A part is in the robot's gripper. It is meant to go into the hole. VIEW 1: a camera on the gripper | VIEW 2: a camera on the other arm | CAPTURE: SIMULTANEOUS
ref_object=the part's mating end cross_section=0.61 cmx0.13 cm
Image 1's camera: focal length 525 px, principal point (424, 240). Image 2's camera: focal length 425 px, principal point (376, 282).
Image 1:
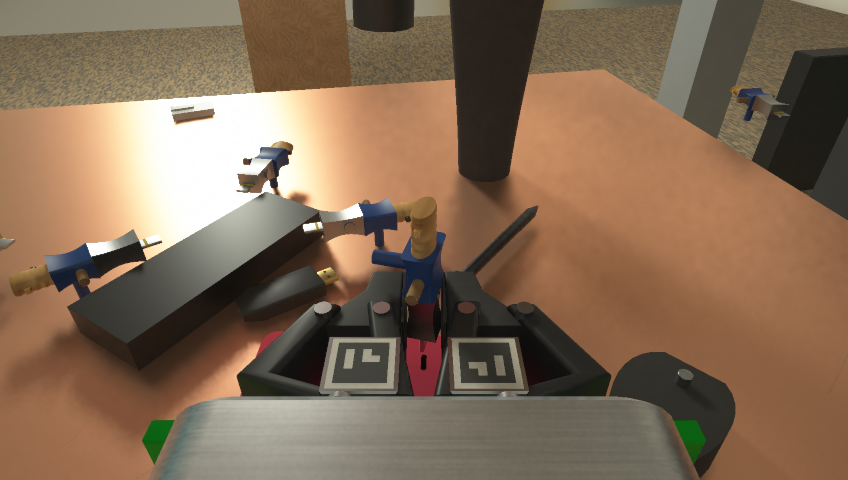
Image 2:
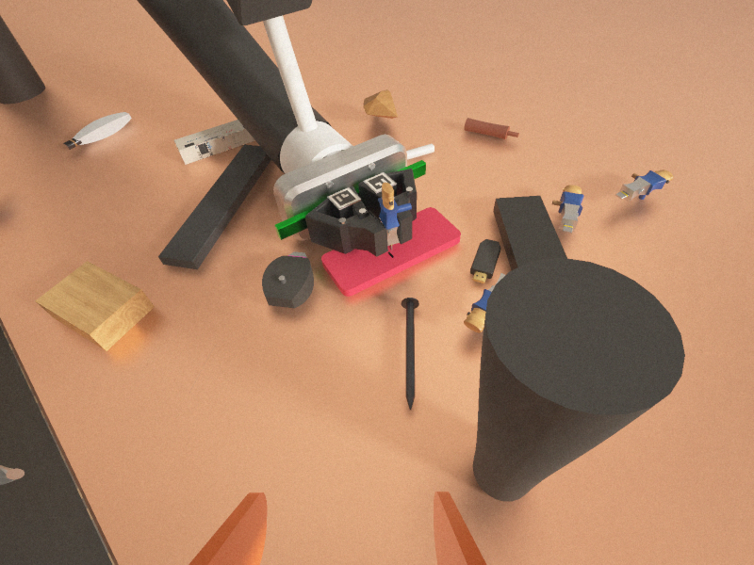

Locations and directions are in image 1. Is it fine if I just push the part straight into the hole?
No. Roll the part 13° anticlockwise, as seen from its top. Then push it straight in.

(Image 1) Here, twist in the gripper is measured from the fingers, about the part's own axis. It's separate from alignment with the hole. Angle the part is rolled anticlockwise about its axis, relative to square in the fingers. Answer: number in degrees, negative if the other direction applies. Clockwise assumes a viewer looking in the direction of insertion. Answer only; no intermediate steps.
-15
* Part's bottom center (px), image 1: (423, 345)
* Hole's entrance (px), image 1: (423, 362)
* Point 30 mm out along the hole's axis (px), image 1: (423, 289)
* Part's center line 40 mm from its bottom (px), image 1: (423, 239)
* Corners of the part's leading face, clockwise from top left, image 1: (424, 338), (428, 338), (423, 352), (419, 352)
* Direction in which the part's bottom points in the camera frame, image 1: [0.00, 0.82, 0.57]
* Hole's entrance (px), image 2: (390, 254)
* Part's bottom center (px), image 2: (390, 247)
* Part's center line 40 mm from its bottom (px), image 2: (388, 201)
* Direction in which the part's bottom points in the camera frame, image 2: [0.06, 0.64, 0.76]
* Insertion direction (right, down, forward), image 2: [0.06, 0.64, 0.76]
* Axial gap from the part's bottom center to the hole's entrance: 7.5 mm
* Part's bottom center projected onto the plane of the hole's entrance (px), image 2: (390, 254)
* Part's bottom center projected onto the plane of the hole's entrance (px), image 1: (423, 362)
